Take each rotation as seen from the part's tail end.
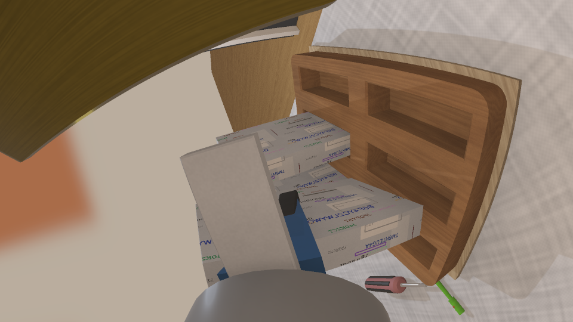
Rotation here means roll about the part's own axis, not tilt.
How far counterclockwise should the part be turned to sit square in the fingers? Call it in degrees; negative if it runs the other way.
3
